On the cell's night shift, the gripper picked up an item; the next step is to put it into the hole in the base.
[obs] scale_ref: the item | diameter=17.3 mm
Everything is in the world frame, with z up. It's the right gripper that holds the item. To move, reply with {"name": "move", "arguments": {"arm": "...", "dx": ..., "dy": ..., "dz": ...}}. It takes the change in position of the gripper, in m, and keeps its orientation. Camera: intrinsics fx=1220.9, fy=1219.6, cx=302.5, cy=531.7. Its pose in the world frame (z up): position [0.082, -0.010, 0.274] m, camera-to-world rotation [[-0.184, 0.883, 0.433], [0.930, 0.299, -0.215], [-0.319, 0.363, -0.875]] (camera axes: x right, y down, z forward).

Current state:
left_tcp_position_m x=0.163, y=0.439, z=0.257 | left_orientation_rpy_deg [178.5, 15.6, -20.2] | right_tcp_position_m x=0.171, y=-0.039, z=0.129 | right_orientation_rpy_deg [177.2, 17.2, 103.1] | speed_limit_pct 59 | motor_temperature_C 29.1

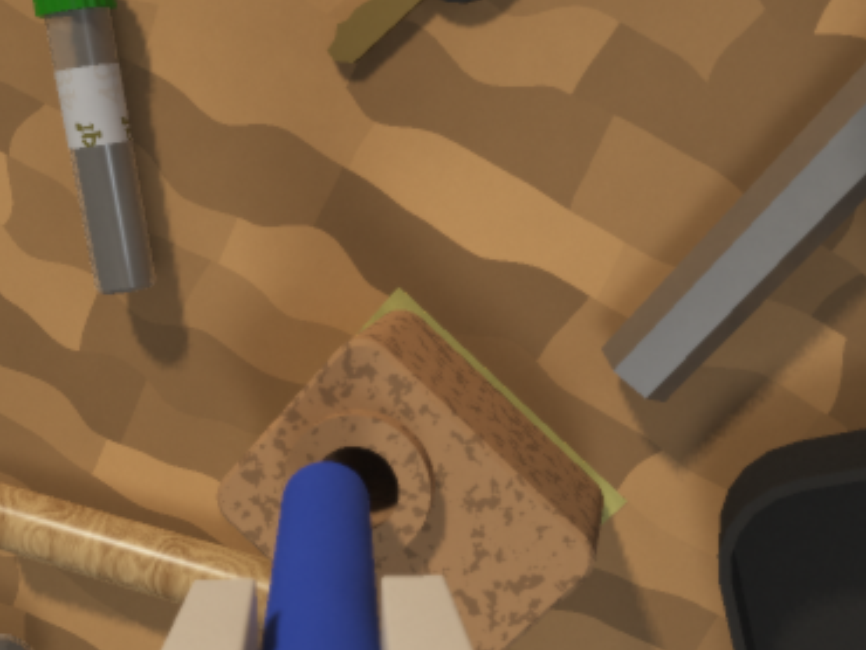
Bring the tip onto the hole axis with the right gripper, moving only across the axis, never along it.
{"name": "move", "arguments": {"arm": "right", "dx": -0.001, "dy": 0.003, "dz": 0.000}}

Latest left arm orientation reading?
[178.5, 15.6, -20.2]
